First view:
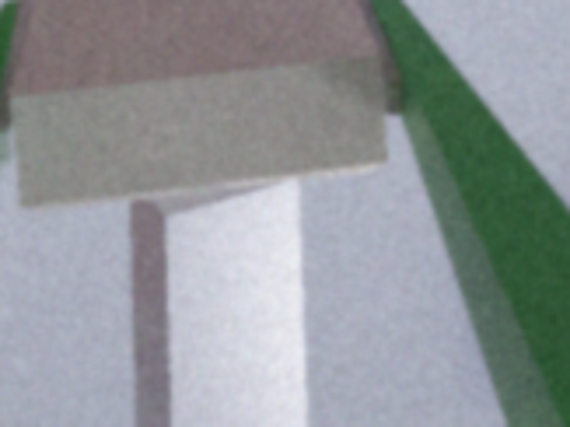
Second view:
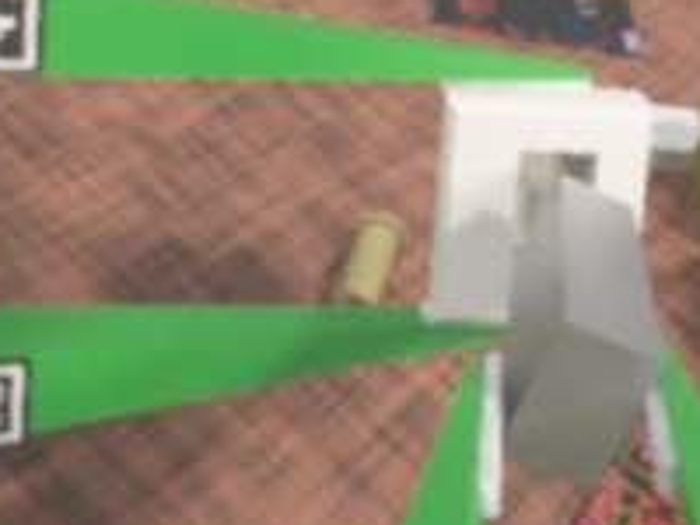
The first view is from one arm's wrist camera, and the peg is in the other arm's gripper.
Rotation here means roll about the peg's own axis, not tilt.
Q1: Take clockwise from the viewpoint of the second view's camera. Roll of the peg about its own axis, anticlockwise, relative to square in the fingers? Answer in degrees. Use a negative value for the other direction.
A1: -31
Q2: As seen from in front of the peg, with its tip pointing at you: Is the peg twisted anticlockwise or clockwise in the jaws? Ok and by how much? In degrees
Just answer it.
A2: 31° anticlockwise
